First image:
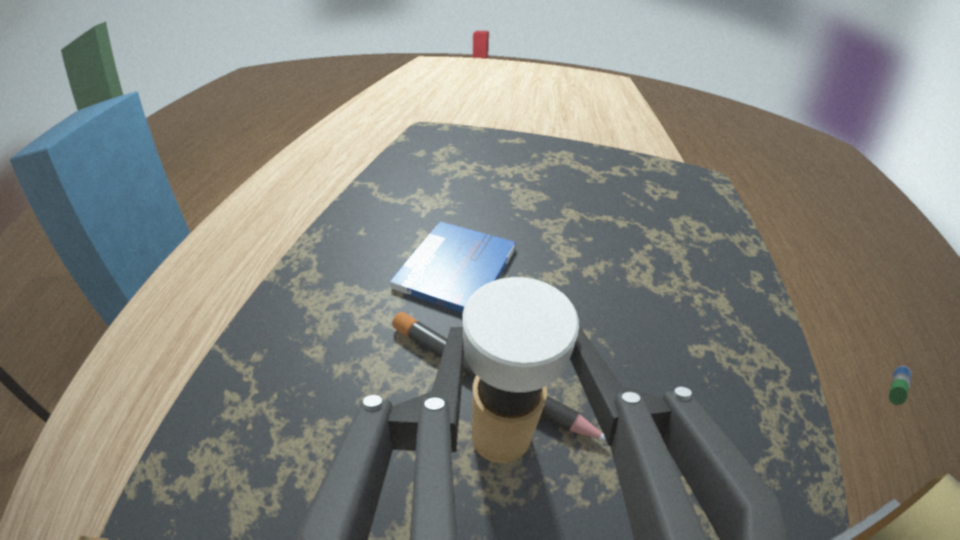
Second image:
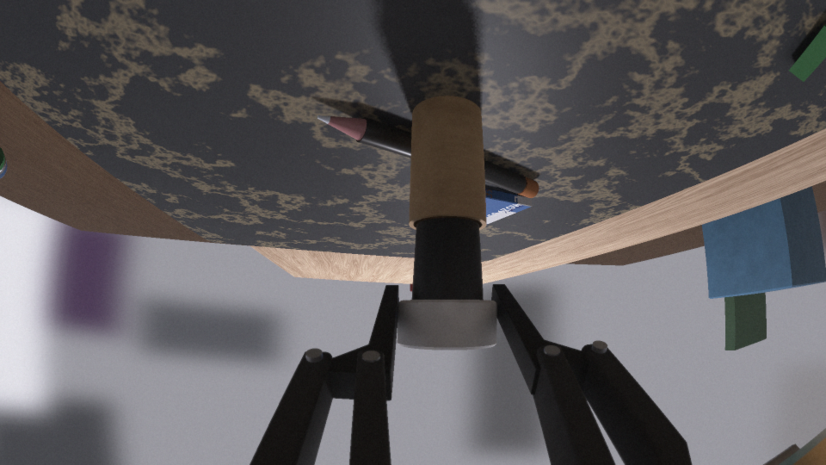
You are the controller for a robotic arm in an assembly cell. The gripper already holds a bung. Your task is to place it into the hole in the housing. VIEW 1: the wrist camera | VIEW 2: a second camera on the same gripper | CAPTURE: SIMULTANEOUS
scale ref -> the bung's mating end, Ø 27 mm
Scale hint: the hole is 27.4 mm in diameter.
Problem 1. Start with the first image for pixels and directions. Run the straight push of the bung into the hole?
Yes. It's lined up and straight, so guide it straight in.
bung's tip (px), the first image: (510, 388)
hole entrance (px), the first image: (510, 389)
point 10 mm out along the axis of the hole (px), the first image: (512, 376)
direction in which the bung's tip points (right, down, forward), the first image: [-0.02, 0.74, 0.68]
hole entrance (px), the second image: (447, 225)
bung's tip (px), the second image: (447, 226)
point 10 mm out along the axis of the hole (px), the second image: (447, 250)
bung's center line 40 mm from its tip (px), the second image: (447, 328)
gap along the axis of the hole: 0.3 mm
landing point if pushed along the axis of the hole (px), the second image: (447, 225)
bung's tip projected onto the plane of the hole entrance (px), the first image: (510, 388)
